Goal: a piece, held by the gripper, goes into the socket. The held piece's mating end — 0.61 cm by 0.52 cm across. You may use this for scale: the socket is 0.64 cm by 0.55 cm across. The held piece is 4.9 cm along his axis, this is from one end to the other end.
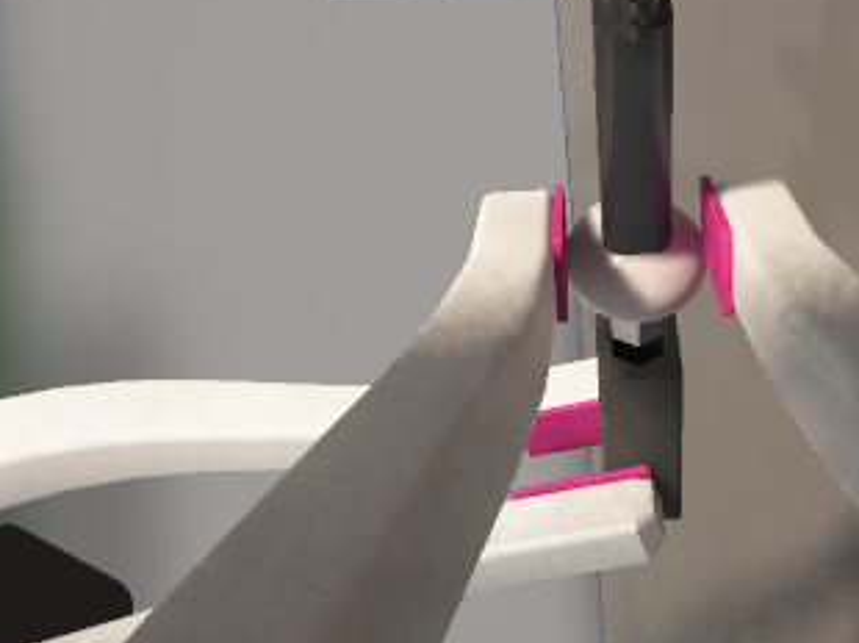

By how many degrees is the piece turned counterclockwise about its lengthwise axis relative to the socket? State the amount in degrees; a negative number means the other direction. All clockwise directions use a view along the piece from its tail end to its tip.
0
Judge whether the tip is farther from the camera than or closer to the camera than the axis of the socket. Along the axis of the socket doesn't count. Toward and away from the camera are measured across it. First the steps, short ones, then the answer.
Tip at [636, 326], socket at [637, 344]
Gap along the axis ≈ 5.0 mm
Pushed straight in, it lands at [637, 358]
Its miss has a component of 14.0 px closer to the camera
Scale that way ≈ 7.05 px/mm
Offset = 14.0 / 7.05 = 2.0 mm
Answer: Closer
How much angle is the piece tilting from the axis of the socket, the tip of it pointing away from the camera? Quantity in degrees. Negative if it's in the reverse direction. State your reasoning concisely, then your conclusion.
Tip at [636, 326]
30 mm back along its center line: [632, 94]
If it were straight, that would be at [630, 92]
The difference has a component of 1.5 px closer to the camera
At about 6.69 px/mm, that's 1.5 / 6.69 = 0.2 mm
Its tail end leans asin(0.2 / 30) = 0° that way
Answer: 0
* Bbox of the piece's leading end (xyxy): [610, 306, 662, 346]
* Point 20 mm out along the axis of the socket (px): [634, 205]
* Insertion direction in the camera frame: [0.09, 0.77, 0.63]
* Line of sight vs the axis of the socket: 42°
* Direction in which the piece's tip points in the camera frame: [0.08, 0.77, 0.64]
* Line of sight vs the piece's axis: 42°
